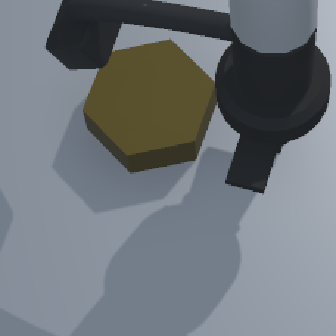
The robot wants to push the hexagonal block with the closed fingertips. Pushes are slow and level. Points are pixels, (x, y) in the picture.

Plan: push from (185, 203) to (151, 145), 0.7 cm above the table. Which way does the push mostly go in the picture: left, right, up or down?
up

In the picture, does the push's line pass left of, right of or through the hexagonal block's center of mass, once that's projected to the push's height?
Left of it

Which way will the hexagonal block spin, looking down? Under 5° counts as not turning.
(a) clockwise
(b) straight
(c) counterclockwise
a
